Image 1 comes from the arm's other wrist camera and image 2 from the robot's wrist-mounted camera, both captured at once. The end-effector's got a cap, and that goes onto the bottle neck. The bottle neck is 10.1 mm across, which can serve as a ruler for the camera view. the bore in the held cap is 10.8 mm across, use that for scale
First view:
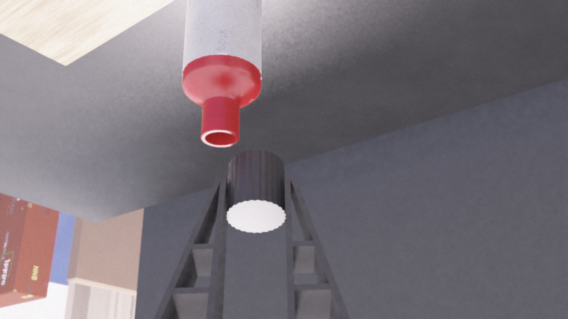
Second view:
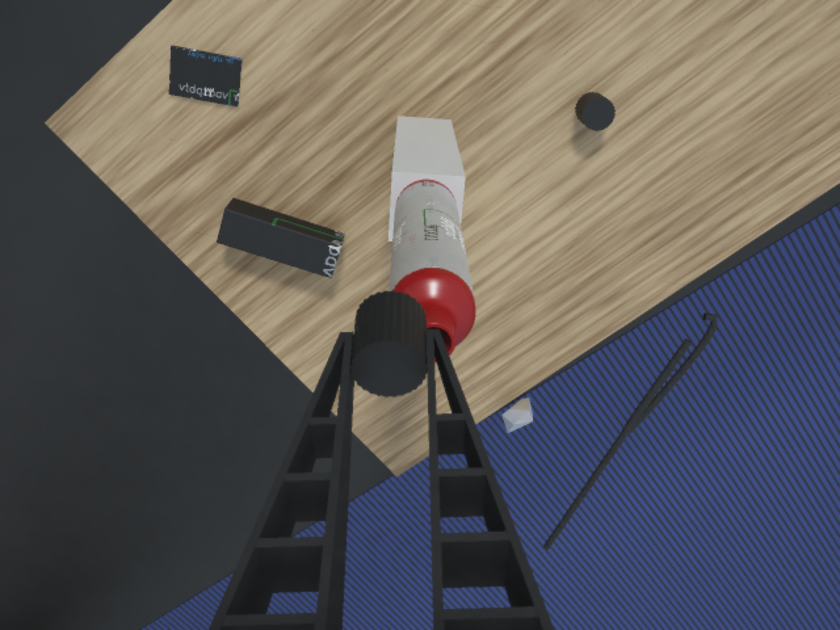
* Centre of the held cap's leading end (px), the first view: (256, 167)
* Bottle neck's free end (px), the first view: (220, 138)
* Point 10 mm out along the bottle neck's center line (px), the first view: (219, 173)
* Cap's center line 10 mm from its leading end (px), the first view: (256, 197)
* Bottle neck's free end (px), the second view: (433, 343)
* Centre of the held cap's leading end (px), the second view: (390, 318)
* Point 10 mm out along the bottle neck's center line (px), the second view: (434, 364)
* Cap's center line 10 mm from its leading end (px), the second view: (389, 349)
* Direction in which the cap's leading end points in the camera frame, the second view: [-0.01, -0.61, 0.79]
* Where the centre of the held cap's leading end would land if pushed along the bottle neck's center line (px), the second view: (391, 310)
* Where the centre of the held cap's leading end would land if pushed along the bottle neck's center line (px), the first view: (256, 152)
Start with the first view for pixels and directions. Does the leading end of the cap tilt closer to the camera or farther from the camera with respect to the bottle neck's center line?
Farther
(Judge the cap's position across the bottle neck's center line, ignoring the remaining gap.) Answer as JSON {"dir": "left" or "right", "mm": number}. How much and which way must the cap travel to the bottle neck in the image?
{"dir": "left", "mm": 10}
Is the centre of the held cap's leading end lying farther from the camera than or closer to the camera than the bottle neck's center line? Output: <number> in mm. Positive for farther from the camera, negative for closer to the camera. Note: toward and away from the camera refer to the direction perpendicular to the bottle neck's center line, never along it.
8
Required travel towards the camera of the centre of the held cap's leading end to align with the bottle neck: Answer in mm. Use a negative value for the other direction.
8
